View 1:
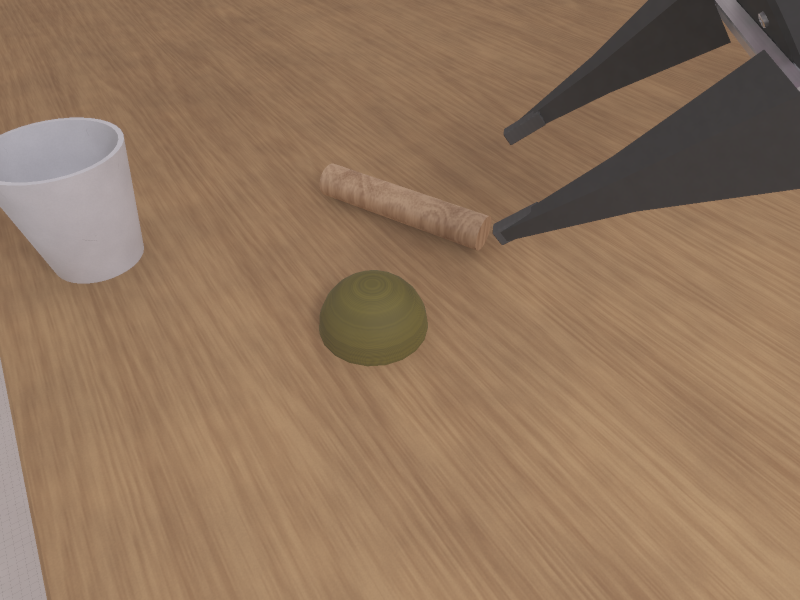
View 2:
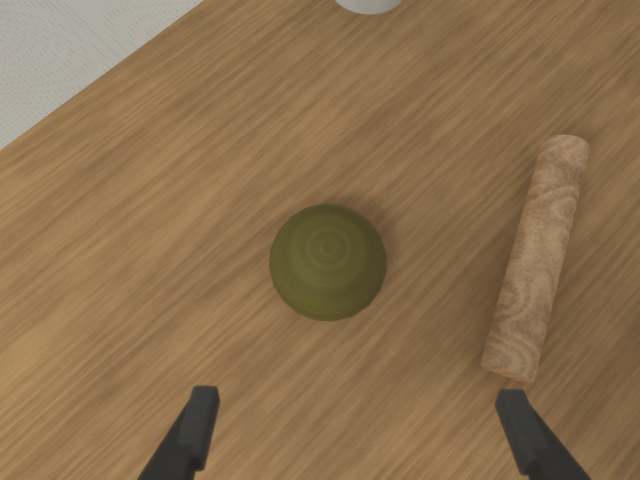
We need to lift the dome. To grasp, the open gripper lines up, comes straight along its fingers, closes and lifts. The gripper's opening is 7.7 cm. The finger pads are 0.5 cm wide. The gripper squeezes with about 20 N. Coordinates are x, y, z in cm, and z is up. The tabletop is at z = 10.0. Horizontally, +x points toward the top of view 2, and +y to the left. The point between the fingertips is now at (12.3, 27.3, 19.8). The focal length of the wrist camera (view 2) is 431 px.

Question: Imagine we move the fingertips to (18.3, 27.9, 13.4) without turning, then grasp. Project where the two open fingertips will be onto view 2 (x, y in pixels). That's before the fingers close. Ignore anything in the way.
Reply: (246, 246) and (414, 247)

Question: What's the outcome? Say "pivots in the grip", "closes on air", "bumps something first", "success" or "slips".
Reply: closes on air

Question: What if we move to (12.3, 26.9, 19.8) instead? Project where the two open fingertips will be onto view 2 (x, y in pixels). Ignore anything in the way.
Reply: (233, 393) and (510, 396)
